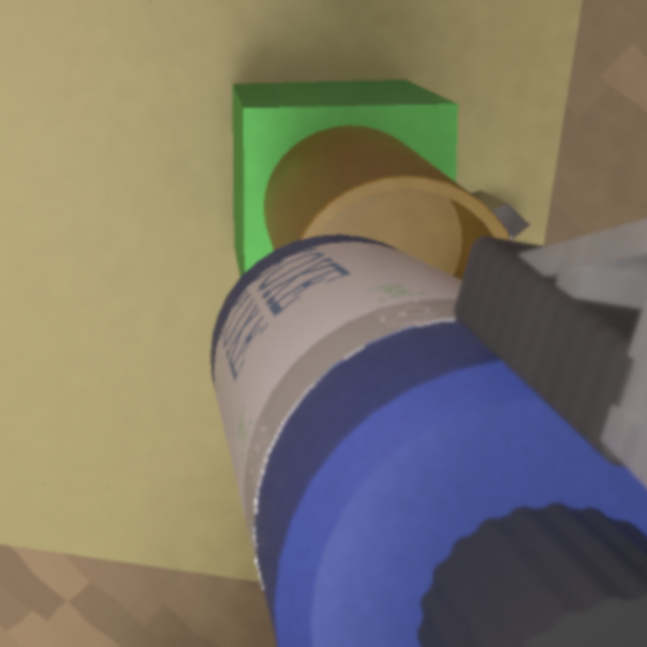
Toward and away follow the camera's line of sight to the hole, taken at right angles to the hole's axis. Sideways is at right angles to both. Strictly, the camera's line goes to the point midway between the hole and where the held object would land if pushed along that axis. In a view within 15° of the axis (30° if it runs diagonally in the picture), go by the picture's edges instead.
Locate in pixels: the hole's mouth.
[403, 285]
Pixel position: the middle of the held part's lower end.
[335, 356]
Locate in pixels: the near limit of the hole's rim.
[355, 201]
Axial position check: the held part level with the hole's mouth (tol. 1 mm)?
no
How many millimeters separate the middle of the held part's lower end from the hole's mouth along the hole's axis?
86.5 mm
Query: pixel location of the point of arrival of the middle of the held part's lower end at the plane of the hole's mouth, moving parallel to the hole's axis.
[277, 210]
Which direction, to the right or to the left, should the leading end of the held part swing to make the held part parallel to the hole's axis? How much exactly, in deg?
6 degrees right
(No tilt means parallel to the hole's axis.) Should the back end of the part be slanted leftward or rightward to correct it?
It should be slanted leftward.
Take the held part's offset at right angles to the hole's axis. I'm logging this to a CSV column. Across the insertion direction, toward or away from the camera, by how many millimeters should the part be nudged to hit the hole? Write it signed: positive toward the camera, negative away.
-27.8
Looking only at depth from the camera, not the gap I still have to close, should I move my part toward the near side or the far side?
Toward the far side.
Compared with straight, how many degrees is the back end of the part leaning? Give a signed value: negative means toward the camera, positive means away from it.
-6°
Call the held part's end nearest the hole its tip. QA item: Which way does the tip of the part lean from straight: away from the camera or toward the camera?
The tip leans 6° away from the camera.
